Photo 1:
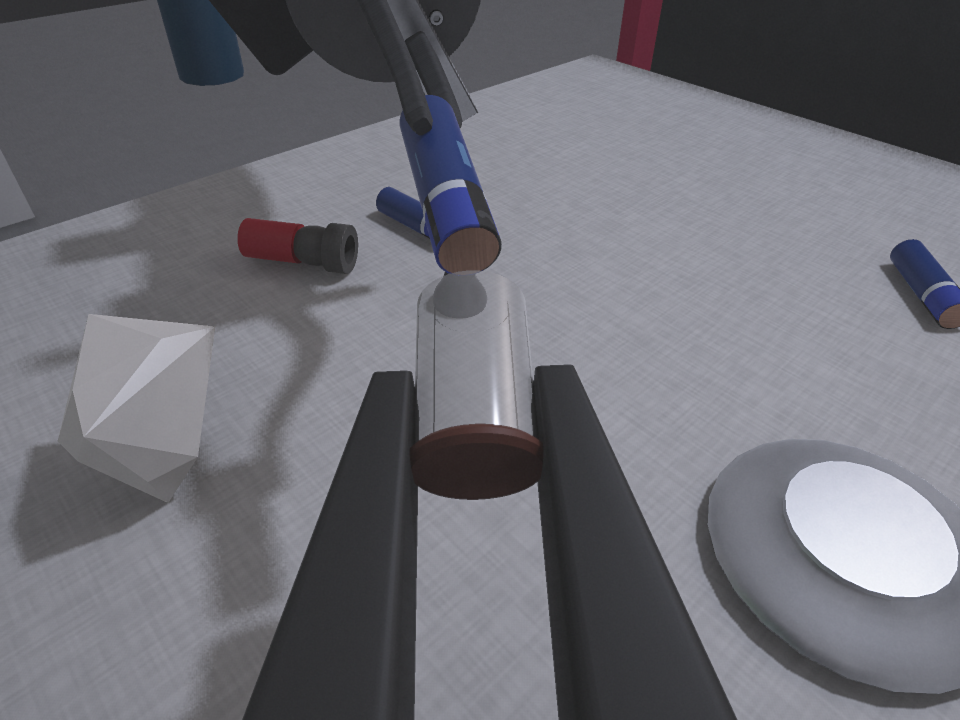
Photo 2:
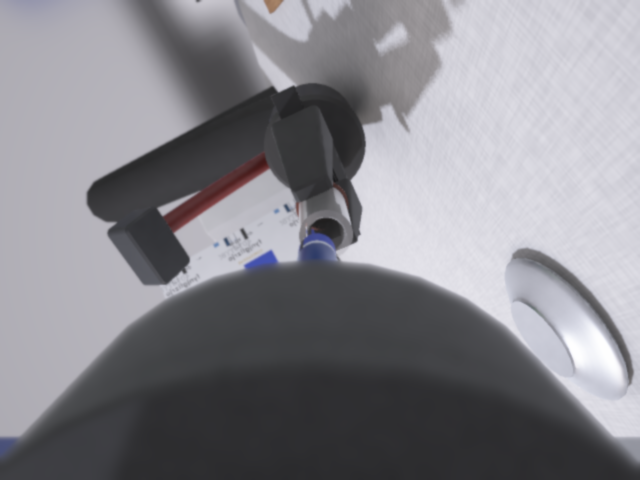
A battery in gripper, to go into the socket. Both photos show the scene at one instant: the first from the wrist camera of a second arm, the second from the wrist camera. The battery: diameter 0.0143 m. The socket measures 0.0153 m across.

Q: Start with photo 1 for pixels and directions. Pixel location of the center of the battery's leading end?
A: (468, 252)

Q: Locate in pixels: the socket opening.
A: (471, 307)

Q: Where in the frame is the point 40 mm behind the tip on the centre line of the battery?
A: (434, 142)

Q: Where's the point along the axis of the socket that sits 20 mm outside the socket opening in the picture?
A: (468, 237)

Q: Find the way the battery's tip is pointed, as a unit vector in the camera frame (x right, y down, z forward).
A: [0.22, 0.77, -0.59]

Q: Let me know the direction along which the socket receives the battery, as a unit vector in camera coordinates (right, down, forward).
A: [0.04, 0.82, -0.57]

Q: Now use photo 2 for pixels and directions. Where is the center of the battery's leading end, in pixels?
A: (316, 251)

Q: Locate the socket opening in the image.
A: (326, 235)

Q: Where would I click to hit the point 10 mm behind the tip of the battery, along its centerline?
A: (316, 258)

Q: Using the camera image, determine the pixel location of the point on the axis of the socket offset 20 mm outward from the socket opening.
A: (328, 256)

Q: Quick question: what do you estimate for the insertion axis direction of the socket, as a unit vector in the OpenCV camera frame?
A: [-0.04, -0.39, 0.92]

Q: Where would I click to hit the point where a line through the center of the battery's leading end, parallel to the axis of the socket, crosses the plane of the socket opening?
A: (315, 239)

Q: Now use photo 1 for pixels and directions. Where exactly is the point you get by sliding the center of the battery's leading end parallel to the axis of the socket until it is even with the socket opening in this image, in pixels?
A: (470, 293)

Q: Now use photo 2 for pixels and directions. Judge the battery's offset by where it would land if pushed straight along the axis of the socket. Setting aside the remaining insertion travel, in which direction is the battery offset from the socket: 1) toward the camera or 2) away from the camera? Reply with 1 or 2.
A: 2

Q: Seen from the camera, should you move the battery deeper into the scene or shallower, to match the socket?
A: Shallower

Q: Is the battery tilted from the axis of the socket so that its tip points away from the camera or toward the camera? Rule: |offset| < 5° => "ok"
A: Away

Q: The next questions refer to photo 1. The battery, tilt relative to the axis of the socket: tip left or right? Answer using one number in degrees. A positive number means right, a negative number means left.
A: 11

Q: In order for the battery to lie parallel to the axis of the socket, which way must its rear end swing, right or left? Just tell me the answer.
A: Right
